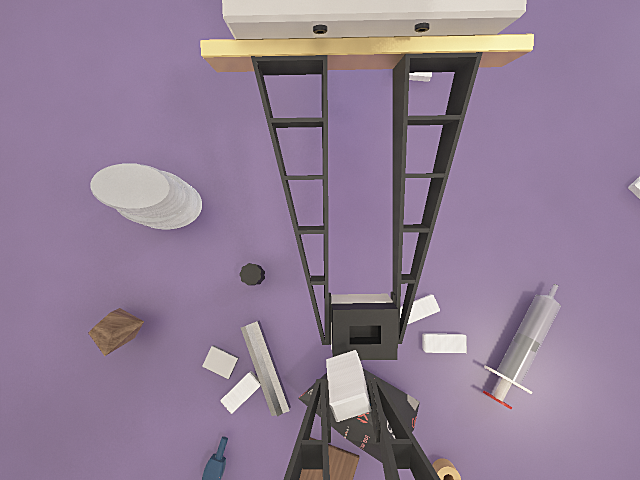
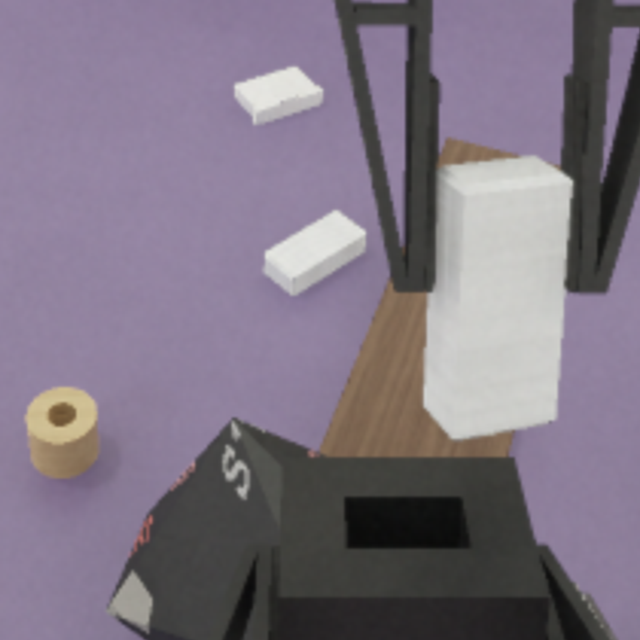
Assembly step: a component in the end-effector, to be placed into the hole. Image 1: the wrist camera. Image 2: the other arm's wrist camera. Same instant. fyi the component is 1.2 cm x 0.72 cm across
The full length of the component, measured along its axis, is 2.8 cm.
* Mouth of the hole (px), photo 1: x=365, y=335
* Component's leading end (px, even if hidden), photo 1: x=343, y=361
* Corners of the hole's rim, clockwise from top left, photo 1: x=349, y=325, x=381, y=325, x=381, y=344, x=349, y=344
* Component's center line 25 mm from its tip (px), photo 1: x=349, y=402
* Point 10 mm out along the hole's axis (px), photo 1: x=369, y=345
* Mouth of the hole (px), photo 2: x=405, y=521
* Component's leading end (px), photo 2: x=488, y=419
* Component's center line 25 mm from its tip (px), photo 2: x=500, y=200
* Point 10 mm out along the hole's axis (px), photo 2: x=409, y=442
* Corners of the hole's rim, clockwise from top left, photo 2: x=343, y=496, x=461, y=496, x=471, y=548, x=346, y=548
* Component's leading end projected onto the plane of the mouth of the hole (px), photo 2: x=484, y=473
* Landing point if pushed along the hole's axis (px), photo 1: x=342, y=353

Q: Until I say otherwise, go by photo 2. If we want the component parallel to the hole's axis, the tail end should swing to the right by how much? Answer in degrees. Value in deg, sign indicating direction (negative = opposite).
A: 0

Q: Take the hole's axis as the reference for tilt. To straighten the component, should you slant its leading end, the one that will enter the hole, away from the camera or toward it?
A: away

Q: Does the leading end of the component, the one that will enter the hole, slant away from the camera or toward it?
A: toward

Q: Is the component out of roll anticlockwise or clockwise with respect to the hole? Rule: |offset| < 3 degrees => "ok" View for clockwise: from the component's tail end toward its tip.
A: Anticlockwise

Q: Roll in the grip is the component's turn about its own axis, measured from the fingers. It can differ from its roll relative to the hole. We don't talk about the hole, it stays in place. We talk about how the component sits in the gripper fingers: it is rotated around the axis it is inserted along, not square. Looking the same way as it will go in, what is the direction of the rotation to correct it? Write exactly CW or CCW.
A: CW

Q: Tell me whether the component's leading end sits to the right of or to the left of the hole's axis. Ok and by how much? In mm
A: Right, 8.0 mm

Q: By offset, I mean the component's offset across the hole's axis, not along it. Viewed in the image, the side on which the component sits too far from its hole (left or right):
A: Right

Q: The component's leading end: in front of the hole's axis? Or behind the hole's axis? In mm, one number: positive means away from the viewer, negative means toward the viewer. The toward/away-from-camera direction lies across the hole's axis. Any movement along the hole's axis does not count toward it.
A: +9.0

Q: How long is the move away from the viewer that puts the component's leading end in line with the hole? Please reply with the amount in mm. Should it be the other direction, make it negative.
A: -9.0
